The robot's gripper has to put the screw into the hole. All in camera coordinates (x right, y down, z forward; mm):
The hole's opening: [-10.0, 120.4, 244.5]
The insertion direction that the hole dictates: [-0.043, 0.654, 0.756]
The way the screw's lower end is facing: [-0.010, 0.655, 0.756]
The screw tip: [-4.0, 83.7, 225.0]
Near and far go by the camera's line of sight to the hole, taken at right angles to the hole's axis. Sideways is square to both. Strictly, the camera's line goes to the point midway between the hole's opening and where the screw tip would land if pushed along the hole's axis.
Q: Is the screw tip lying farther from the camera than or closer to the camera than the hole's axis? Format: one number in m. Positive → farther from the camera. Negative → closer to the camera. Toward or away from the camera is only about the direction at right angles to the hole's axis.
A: 0.015
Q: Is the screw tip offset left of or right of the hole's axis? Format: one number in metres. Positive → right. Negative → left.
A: 0.004
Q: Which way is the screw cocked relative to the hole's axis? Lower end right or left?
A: Right
